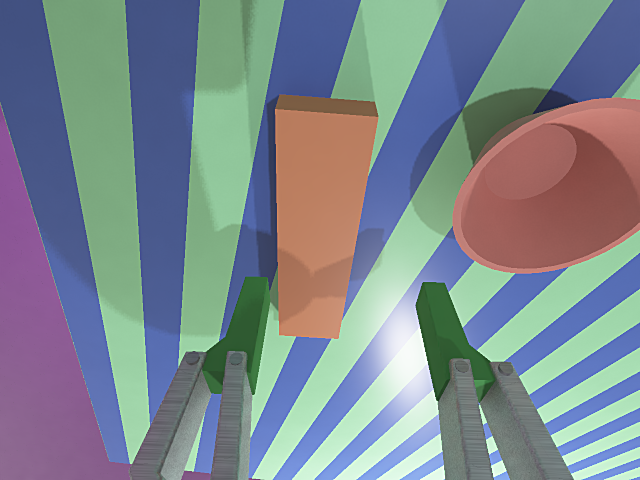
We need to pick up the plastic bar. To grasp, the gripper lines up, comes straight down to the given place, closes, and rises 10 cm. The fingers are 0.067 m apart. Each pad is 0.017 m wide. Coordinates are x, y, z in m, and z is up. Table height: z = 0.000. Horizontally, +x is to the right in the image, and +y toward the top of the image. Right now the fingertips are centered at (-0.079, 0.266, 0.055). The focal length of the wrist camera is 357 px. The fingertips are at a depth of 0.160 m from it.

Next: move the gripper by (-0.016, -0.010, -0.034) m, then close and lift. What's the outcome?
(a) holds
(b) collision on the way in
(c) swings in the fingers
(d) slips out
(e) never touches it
e
